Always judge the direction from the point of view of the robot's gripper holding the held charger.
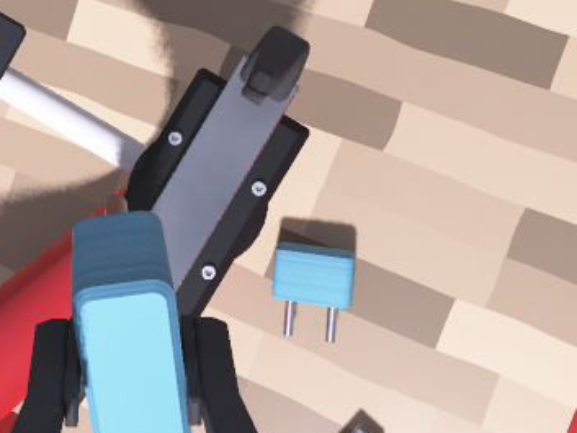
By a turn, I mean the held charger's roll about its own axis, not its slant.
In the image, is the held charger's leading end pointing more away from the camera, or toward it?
away
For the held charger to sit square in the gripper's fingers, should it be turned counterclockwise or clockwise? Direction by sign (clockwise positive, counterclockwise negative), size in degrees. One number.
6
